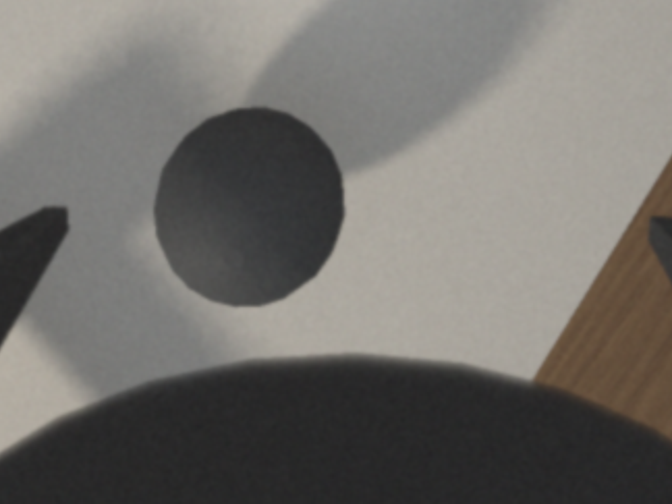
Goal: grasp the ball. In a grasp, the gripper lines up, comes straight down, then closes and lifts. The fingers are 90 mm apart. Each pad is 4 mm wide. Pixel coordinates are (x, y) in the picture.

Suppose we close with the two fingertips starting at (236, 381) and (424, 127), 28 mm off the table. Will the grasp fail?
Yes.
